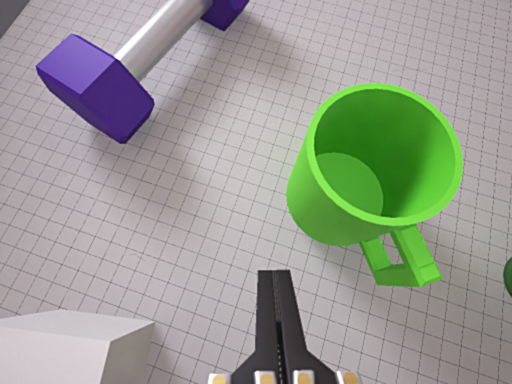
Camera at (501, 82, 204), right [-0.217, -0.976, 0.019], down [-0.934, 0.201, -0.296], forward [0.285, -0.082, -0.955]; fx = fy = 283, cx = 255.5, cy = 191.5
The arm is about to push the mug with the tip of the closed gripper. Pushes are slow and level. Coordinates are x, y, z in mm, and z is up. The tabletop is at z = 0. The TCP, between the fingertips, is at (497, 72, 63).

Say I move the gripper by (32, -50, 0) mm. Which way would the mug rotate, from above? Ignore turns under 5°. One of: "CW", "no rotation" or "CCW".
no rotation
